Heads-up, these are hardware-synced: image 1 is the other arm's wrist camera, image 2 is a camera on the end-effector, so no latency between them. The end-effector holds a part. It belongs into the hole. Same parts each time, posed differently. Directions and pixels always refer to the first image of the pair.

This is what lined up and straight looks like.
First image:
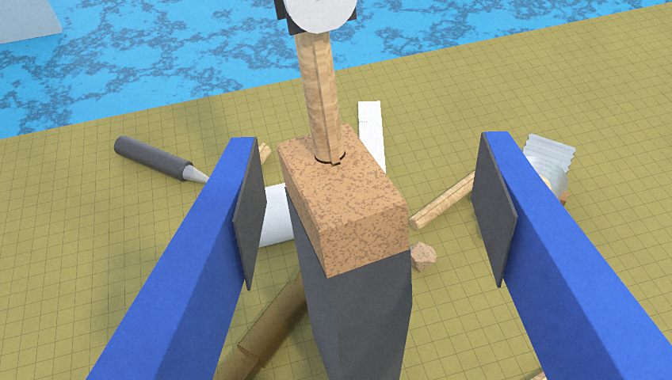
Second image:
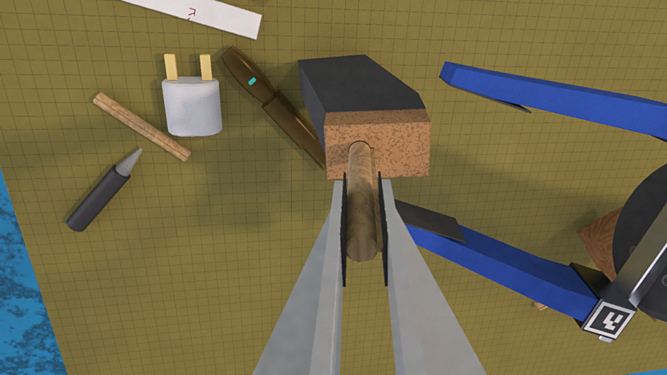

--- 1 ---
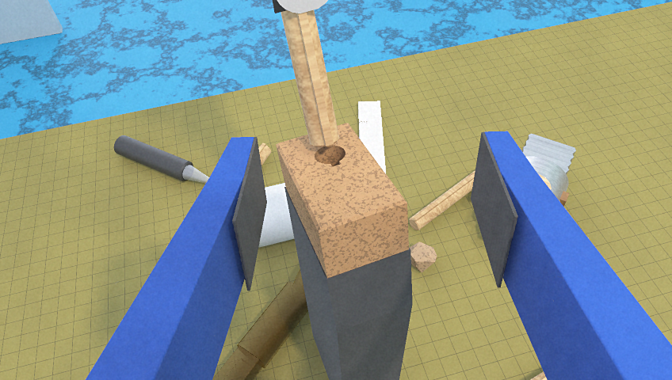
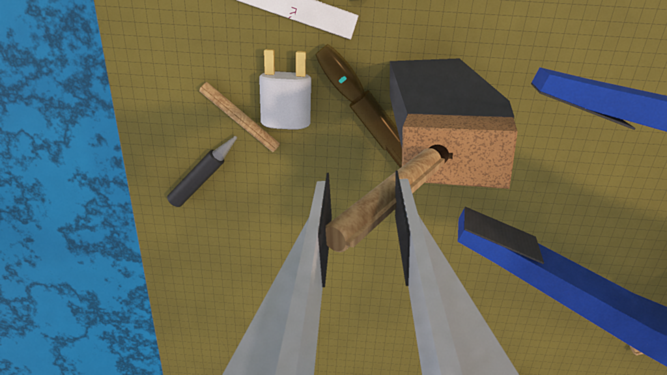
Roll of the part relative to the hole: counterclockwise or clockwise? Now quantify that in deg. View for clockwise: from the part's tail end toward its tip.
Clockwise, 1°
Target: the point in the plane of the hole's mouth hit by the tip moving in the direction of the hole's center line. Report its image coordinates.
(326, 150)
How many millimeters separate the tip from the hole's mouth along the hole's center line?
3.0 mm

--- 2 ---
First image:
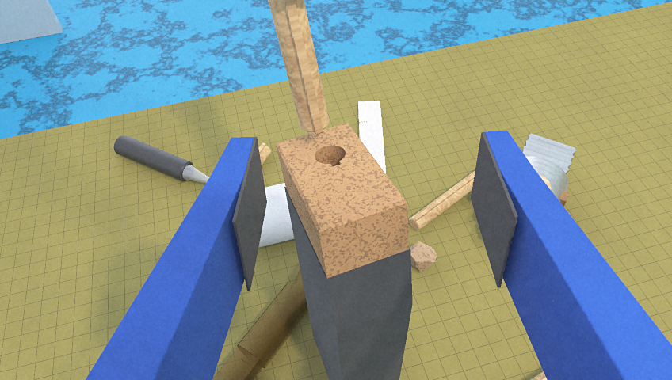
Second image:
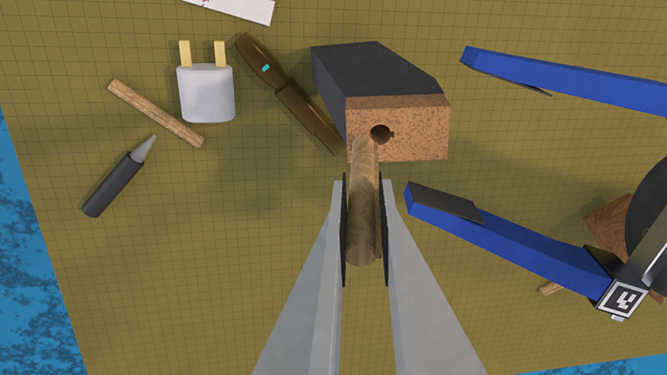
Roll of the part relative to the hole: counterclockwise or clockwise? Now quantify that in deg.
Clockwise, 2°
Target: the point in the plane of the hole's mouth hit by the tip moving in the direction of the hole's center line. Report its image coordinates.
(318, 143)
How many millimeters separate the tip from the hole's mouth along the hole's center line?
6.7 mm
